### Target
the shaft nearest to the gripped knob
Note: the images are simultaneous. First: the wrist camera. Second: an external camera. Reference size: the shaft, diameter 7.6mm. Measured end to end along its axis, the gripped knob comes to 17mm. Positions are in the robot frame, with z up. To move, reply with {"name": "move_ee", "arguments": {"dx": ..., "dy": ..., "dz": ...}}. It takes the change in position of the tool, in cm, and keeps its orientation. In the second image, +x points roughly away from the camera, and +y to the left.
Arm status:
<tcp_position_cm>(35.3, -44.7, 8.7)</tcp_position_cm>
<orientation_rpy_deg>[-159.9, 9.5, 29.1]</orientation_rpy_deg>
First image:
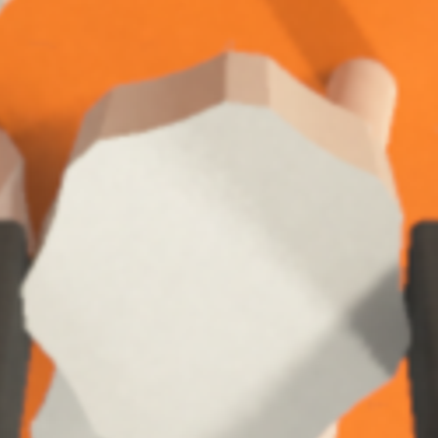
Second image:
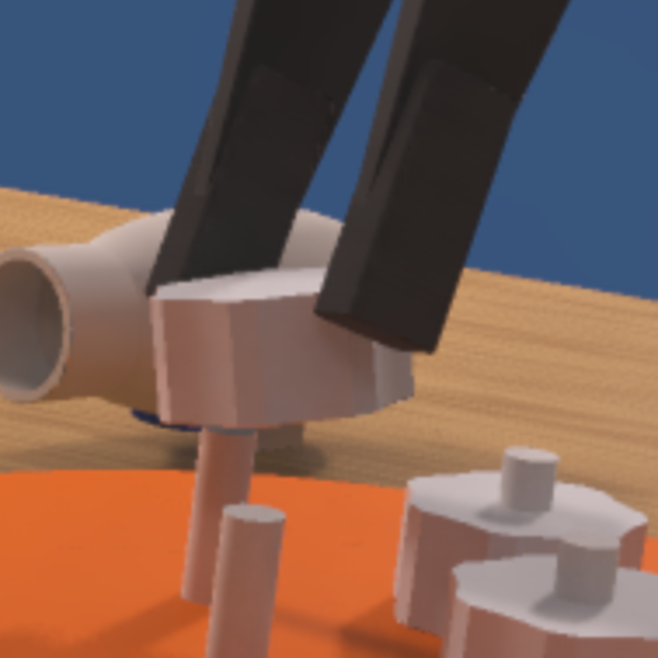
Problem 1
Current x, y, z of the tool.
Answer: (35.3, -44.7, 8.7)
